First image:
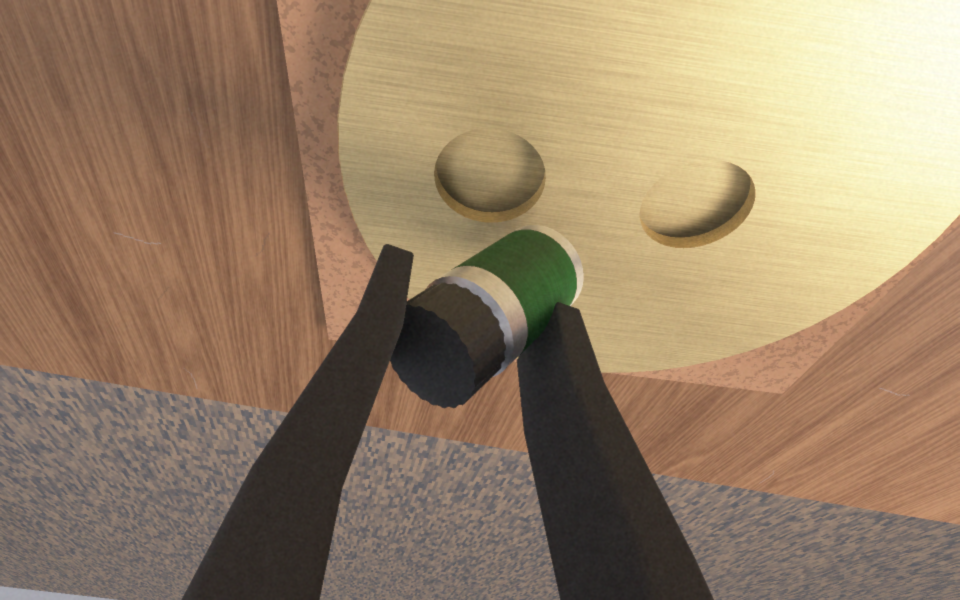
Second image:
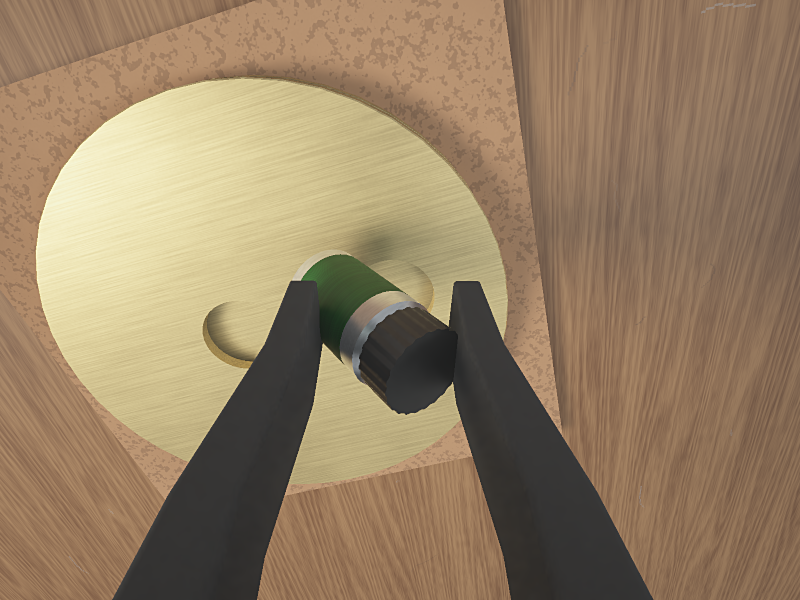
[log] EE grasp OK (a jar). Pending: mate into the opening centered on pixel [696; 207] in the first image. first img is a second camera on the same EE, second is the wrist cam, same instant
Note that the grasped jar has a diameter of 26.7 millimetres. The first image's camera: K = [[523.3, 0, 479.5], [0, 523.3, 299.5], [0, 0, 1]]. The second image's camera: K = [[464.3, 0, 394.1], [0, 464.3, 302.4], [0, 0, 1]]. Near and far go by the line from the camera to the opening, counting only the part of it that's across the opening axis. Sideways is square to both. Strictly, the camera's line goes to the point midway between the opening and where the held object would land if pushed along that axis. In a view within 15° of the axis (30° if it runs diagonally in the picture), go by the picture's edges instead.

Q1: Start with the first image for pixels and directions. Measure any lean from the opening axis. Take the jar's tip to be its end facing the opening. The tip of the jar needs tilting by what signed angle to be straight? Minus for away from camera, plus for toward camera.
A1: +26°
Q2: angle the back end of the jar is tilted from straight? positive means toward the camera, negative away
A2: +26°
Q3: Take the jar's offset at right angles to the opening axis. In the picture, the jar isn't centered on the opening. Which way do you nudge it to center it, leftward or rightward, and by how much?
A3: Rightward, 44.5 mm
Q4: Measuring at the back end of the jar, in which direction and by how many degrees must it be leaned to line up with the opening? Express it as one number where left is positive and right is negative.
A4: -23°
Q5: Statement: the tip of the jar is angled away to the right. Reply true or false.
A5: true
